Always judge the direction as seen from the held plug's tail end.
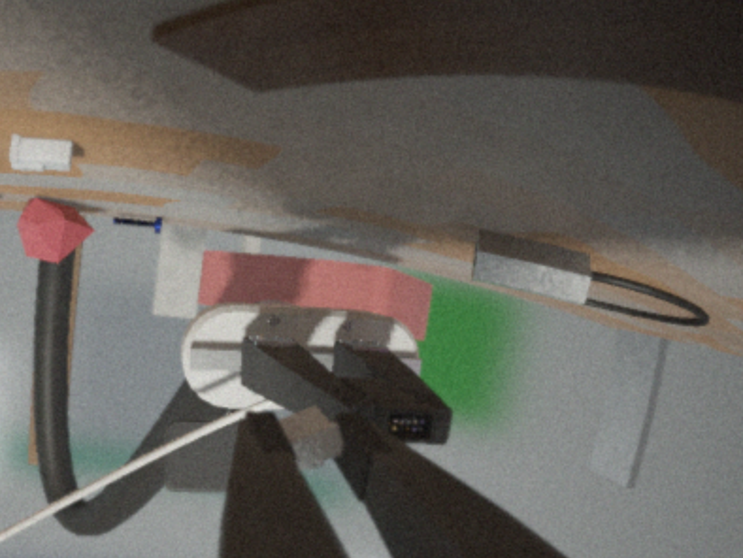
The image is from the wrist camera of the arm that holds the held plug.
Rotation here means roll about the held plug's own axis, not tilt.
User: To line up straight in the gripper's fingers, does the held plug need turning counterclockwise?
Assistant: No

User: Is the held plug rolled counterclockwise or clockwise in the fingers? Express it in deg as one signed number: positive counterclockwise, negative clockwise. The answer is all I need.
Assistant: 23.5
